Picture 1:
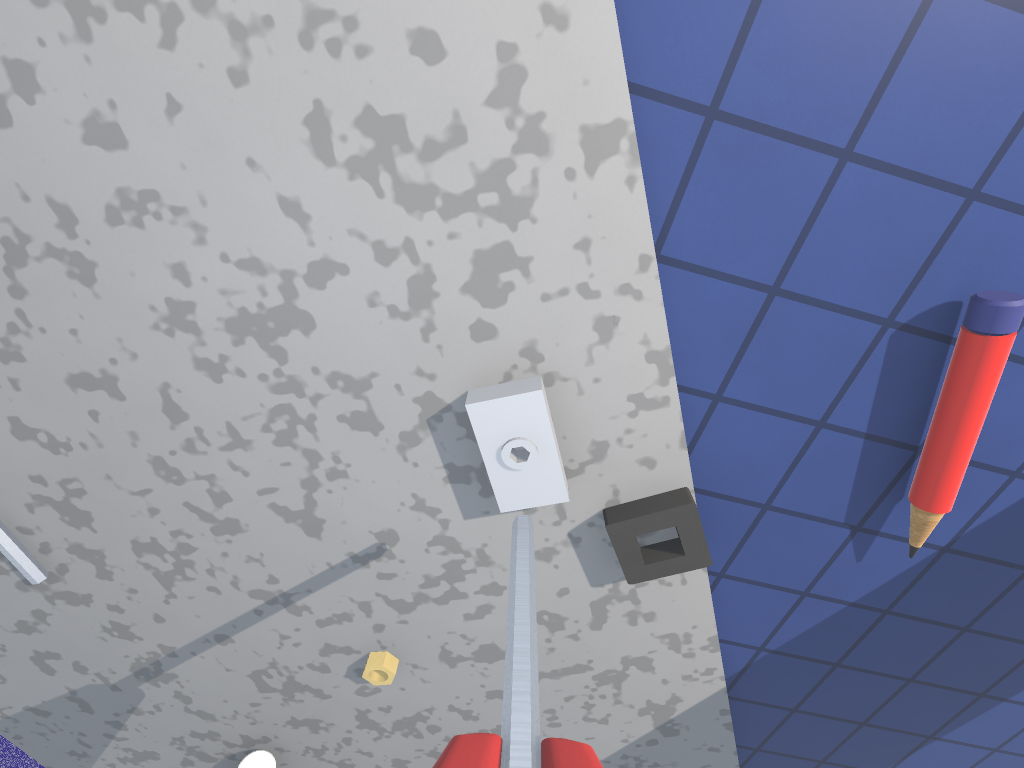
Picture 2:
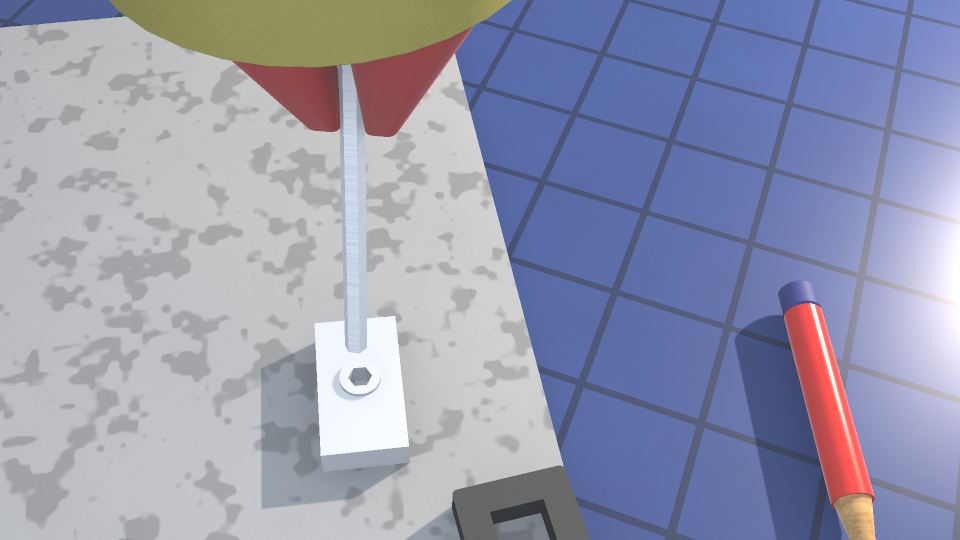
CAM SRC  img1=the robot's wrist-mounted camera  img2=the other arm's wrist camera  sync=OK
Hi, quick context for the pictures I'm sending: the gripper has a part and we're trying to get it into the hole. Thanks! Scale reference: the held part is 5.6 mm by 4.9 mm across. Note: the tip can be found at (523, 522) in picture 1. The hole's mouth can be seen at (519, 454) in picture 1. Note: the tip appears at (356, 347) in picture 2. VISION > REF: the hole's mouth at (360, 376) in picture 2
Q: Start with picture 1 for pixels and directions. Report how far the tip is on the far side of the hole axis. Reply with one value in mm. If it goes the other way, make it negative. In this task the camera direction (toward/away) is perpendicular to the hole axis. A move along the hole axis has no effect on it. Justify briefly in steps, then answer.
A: Picture 1: tip at (523, 522), hole at (519, 454)
Picture 2: tip at (356, 347), hole at (360, 376)
Let g be the gap along the axis, d the offset away from picture 1's camera, and s the offset to the right in picture 1
s ≈ 1.4 mm
In picture 1 it looks 17.8 mm out along the axis: 0.58 g + 0.81 d - 0.01 s = 17.8
In picture 2 it looks 7.3 mm out along the axis: 0.53 g - 0.81 d - 0.23 s = 7.3
Solving: g = 22.9 mm, d = 5.6 mm
So: 5.6
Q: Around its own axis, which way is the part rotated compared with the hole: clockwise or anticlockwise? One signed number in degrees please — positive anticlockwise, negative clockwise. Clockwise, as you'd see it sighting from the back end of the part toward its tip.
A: -14
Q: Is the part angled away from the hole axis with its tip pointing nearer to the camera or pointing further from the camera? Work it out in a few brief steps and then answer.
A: Tip at (523, 522)
50 mm back along its center line: (521, 673)
If it were straight, that would be at (519, 728)
The difference has a component of 44.7 px nearer to the camera
At about 3.47 px/mm, that's 44.7 / 3.47 = 12.9 mm
Its back end leans asin(12.9 / 50) = 15° that way, so its tip points further from the camera
So: further
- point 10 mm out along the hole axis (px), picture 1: (518, 475)
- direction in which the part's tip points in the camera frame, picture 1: [0.03, -0.22, 0.98]
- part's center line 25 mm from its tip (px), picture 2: (354, 267)
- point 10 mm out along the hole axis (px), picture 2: (357, 356)
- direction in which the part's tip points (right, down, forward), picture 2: [-0.06, 0.79, 0.60]
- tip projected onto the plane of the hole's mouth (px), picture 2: (361, 394)
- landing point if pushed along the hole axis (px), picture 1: (523, 469)
